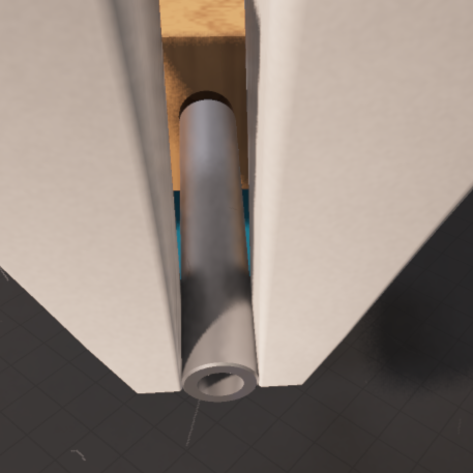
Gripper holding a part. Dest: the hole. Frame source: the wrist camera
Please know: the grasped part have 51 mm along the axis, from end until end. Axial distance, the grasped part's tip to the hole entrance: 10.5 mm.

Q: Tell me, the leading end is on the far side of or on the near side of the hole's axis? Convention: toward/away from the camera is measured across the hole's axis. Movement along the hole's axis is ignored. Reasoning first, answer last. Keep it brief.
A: Leading end at (207, 123), hole at (206, 116)
Gap along the axis ≈ 10.5 mm
Pushed straight in, it lands at (206, 95)
Its miss has a component of 20.9 px to the near side
Scale that way ≈ 5.0 px/mm
Offset = 20.9 / 5.0 = 4.2 mm
Answer: near side

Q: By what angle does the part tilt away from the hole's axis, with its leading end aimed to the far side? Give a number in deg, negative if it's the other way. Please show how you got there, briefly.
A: If it were straight, the part would be seen about 28° from end-on
It's seen about 39° from end-on
Its tail end leans 39 - 28 = 11° to the far side, so its leading end points to the near side
Answer: -11
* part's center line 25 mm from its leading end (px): (213, 231)
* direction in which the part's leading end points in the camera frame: [-0.06, -0.78, 0.62]
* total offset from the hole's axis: 4.2 mm
